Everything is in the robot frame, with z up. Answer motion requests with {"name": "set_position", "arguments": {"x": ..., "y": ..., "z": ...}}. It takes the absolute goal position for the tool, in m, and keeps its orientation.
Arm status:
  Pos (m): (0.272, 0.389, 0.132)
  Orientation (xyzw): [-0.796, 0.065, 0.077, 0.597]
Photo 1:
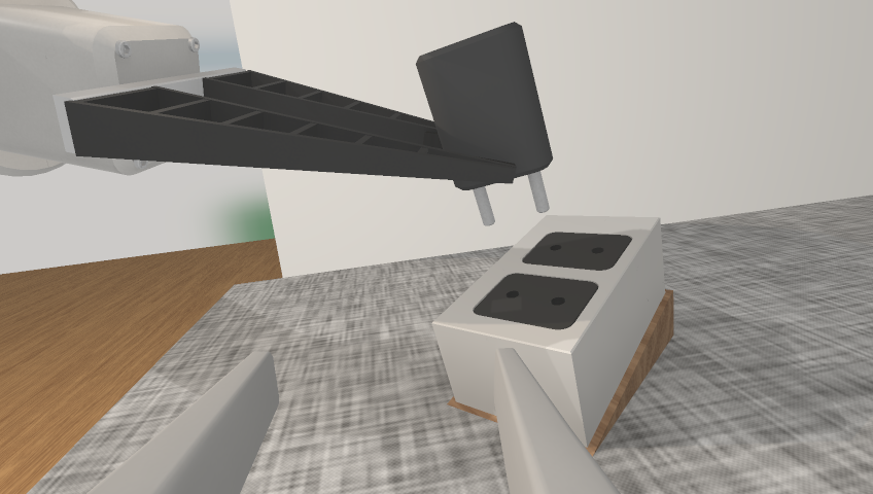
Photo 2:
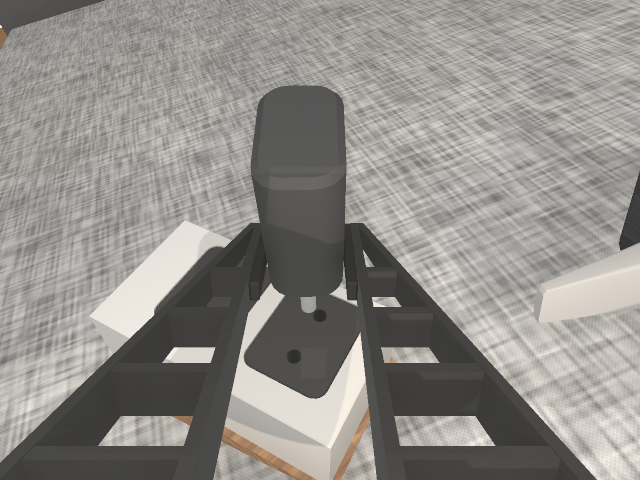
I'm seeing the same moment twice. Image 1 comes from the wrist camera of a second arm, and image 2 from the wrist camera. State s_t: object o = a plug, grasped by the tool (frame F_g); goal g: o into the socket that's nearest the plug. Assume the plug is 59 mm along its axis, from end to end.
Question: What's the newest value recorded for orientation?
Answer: [-0.796, 0.065, 0.077, 0.597]
